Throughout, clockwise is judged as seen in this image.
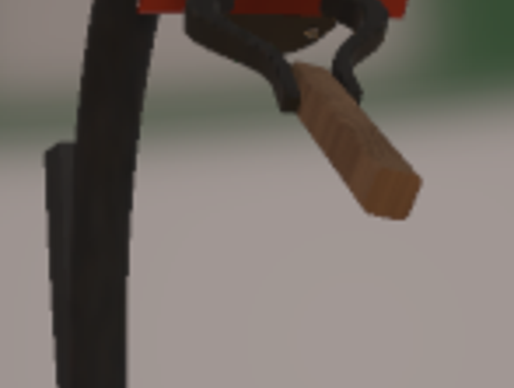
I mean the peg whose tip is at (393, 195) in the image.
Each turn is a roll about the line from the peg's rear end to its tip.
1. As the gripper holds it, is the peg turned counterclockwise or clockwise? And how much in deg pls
clockwise, 13 deg
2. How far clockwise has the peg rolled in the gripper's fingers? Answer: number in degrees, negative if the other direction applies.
13
